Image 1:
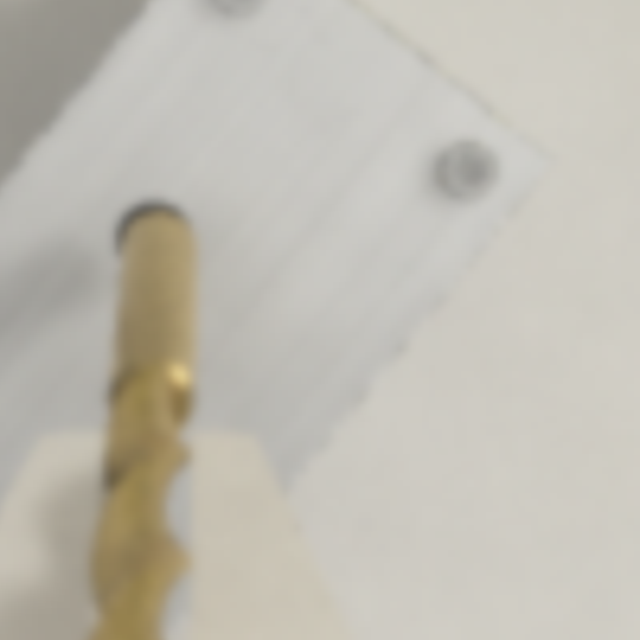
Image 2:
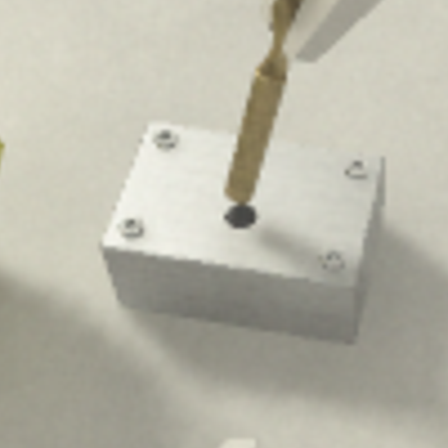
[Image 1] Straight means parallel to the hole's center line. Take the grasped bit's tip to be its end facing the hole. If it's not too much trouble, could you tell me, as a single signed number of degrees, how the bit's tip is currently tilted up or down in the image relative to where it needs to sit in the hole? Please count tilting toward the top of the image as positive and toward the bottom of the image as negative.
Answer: +17°
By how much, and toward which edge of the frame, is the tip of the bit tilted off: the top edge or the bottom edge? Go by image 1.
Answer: 17° toward the top edge
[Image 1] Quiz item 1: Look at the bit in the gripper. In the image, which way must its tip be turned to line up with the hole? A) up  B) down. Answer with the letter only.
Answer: B
